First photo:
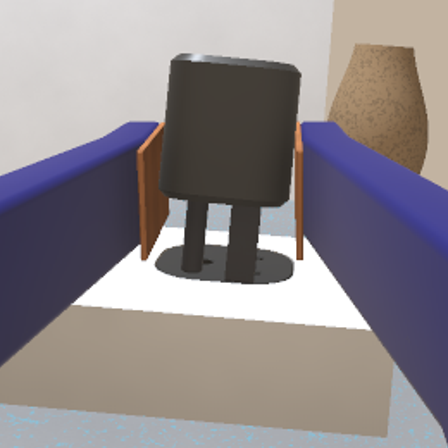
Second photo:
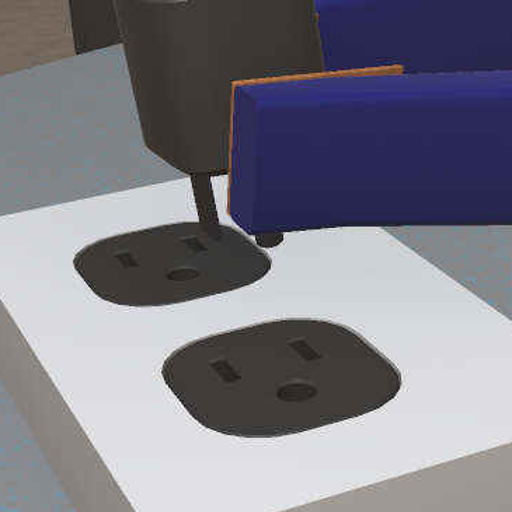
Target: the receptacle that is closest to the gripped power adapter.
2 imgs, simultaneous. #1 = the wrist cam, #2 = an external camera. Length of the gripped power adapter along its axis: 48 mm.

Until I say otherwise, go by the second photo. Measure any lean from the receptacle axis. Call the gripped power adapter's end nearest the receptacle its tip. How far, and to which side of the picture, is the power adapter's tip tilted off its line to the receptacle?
6° to the right
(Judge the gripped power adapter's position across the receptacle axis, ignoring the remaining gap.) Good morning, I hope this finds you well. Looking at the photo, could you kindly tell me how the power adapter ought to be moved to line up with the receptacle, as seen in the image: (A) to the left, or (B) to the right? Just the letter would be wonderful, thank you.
A
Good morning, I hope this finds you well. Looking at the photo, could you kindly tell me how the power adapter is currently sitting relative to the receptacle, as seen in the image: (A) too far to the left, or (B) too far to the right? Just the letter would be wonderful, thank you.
B
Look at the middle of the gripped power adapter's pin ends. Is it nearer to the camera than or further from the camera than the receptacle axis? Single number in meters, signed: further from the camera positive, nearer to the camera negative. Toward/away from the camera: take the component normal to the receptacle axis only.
0.0047
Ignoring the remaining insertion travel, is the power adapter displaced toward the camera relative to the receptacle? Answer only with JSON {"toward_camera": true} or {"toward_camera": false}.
{"toward_camera": false}
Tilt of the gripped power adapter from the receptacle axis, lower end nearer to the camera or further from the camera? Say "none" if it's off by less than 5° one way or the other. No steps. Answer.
none
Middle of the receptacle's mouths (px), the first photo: [226, 262]
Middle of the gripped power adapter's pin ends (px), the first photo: [217, 273]
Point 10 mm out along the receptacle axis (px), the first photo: [229, 222]
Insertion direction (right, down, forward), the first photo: [-0.08, 0.99, 0.09]
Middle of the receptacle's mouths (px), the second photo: [171, 261]
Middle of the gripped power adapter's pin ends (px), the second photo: [256, 232]
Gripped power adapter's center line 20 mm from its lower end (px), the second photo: [236, 124]
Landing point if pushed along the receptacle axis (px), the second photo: [256, 242]
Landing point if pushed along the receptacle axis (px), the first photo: [216, 282]
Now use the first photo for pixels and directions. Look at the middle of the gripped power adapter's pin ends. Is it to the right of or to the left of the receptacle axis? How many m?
0.0018 m left
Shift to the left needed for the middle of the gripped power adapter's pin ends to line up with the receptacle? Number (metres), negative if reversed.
-0.0018
